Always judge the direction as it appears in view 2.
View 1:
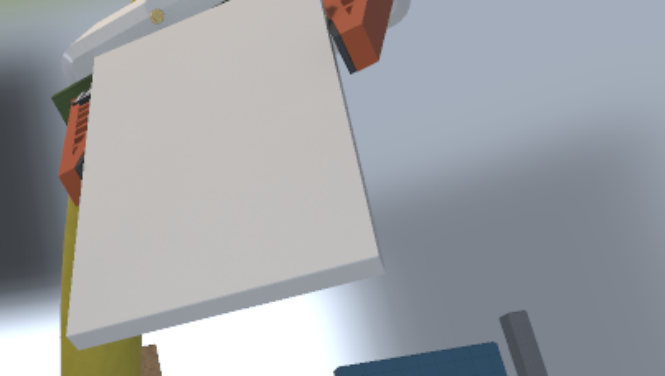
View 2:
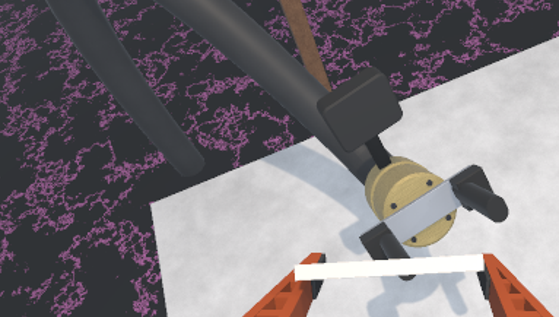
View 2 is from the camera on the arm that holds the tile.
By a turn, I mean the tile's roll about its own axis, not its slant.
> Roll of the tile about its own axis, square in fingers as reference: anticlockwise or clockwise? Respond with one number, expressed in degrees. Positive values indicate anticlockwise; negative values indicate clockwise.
3.4
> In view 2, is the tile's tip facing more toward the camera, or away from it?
Away
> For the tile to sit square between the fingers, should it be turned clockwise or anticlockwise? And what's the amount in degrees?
3.4° clockwise
